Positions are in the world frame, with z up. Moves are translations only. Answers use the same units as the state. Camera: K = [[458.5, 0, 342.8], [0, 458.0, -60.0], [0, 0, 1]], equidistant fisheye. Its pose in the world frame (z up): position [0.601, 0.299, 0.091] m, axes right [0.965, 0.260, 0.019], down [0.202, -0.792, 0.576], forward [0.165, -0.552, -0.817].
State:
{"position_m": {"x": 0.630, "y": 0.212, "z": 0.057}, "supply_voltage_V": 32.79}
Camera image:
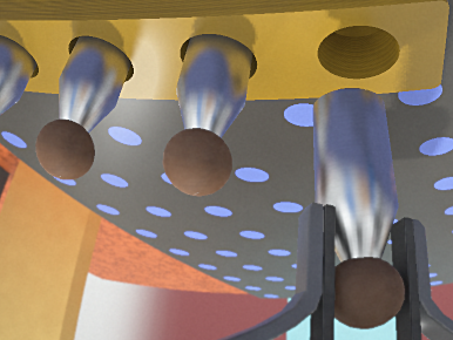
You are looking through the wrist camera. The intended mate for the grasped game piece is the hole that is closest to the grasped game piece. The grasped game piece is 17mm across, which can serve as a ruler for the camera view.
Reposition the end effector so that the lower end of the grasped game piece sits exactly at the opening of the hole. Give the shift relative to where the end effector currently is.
{"x": 0.001, "y": 0.006, "z": -0.012}
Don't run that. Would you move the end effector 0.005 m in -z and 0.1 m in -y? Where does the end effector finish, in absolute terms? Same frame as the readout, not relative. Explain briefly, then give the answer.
Now at {"x": 0.630, "y": 0.212, "z": 0.057}
Move by {"x": 0.000, "y": -0.100, "z": -0.005}
x: 0.630 + 0.000 = 0.630
y: 0.212 - 0.100 = 0.112
z: 0.057 - 0.005 = 0.052
Final answer: {"x": 0.630, "y": 0.112, "z": 0.052}
